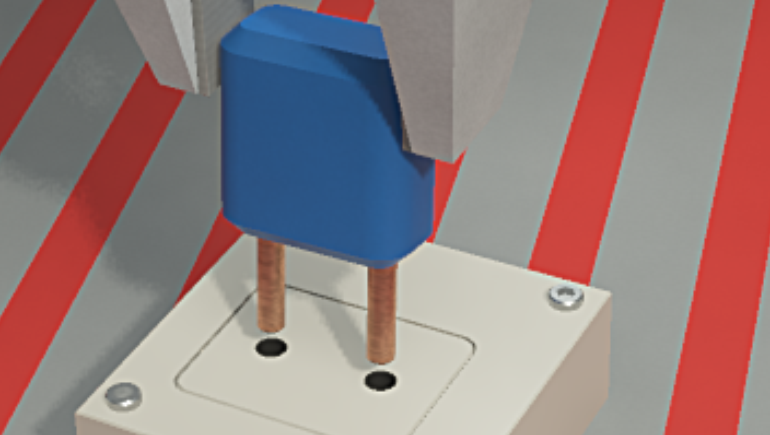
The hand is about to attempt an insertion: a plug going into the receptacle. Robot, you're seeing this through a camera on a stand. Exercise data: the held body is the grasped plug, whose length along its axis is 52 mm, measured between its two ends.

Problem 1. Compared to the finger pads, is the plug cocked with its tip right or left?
right

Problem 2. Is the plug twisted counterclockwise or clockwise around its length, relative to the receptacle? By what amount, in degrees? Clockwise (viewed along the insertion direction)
1 degree clockwise

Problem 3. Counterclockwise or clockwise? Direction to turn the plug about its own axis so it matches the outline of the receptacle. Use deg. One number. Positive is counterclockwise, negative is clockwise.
1

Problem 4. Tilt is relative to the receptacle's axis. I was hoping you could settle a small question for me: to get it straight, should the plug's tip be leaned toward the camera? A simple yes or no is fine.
No

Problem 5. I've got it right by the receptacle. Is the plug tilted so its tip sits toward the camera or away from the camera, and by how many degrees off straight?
Tip toward the camera, 8°

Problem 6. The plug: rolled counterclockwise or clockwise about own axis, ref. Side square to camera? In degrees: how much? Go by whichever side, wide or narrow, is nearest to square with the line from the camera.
28 degrees clockwise

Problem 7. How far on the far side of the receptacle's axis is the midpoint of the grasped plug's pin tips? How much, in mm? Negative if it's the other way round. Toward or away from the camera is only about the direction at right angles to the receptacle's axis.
-1.5

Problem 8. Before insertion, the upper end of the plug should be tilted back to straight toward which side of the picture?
Left

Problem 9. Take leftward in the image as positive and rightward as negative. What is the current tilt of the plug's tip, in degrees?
3°

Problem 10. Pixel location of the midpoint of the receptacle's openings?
(325, 363)

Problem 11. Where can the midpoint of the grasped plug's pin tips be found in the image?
(325, 343)

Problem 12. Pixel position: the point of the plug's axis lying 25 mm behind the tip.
(326, 196)

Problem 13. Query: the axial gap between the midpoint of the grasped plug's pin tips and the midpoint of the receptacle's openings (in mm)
5.2

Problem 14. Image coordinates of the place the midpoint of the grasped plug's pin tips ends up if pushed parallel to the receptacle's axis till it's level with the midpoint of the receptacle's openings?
(326, 370)
